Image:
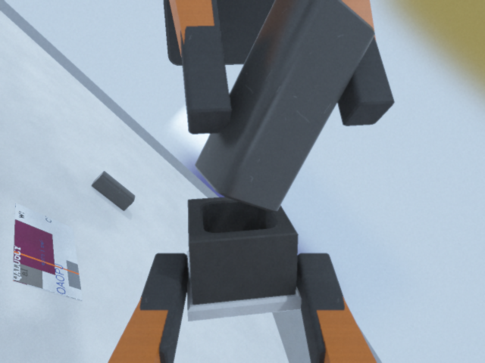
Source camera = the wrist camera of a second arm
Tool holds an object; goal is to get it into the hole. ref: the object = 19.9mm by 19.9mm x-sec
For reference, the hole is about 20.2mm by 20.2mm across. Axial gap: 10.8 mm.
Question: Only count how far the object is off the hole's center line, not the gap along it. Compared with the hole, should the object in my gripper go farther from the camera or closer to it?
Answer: It should go farther from the camera.
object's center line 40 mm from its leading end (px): [308, 46]
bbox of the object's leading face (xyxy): [193, 165, 277, 213]
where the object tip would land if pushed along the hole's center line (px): [235, 226]
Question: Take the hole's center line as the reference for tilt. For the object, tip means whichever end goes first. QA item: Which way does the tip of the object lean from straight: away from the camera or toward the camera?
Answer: The tip leans 7° toward the camera.
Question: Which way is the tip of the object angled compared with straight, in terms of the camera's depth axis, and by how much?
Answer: Toward the camera, 7°
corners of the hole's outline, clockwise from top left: [201, 203], [264, 198], [279, 227], [204, 233]
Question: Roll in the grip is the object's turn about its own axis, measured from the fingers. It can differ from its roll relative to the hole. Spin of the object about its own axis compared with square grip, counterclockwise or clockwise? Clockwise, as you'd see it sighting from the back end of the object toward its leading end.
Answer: counterclockwise
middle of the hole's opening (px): [237, 214]
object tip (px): [234, 189]
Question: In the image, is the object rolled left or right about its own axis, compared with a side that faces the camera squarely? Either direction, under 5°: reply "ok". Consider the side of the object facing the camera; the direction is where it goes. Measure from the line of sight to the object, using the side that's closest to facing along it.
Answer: right
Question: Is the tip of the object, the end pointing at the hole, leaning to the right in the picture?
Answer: No
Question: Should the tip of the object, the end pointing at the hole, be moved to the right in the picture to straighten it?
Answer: Yes
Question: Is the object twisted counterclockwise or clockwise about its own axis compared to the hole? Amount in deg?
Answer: counterclockwise, 19°
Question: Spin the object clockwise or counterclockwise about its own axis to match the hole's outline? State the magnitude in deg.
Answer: clockwise, 19°
